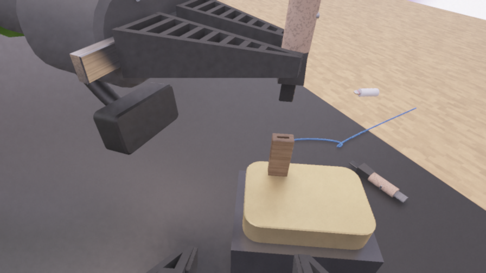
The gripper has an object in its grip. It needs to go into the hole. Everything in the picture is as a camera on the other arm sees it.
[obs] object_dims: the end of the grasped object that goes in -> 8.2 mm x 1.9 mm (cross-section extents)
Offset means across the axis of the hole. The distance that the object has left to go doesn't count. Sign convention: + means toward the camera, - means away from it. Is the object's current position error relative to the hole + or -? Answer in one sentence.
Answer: The error is +.
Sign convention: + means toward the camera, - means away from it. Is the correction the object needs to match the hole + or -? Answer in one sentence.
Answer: The correction is -.
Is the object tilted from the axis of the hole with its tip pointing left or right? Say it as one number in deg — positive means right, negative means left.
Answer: -2
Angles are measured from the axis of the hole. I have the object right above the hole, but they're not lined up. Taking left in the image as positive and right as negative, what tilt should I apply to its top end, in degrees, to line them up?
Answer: 2°
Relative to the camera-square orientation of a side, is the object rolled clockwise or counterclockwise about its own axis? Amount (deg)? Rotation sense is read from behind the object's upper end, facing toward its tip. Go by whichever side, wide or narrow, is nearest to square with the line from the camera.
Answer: Unclear from this view: probably between 7° clockwise and 25° counterclockwise. A closer look or another angle would help.
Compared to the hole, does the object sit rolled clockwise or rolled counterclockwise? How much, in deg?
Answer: Hard to tell from this view: somewhere between 13° clockwise and 19° counterclockwise. A closer look or another angle would help.
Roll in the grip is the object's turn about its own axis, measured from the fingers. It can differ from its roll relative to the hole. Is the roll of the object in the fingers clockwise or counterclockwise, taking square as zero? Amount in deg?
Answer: Hard to tell from this view: somewhere between 5° clockwise and 27° counterclockwise. A closer look or another angle would help.
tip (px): (285, 100)
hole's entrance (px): (283, 137)
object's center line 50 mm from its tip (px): (303, 9)
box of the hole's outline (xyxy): [277, 135, 289, 138]
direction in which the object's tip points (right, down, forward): [-0.06, 0.77, 0.63]
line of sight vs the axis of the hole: 52°
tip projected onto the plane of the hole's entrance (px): (278, 143)
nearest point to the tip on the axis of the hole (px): (290, 95)
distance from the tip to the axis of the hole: 7.7 mm
